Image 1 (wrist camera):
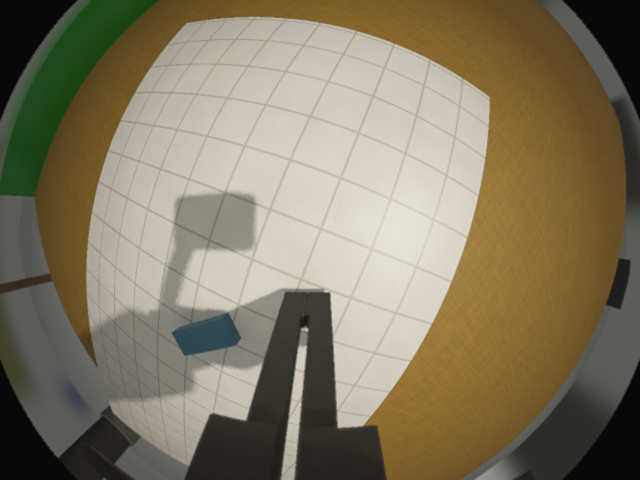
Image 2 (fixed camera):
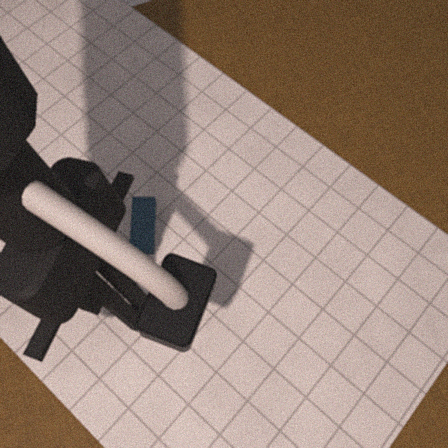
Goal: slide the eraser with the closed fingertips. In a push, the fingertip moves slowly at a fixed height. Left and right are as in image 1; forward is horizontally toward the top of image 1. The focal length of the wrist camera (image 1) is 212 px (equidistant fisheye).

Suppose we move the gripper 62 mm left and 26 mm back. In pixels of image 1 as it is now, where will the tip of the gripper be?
(220, 328)

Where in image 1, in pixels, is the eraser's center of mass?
(204, 336)

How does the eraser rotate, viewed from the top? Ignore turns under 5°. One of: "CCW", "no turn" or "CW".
no turn
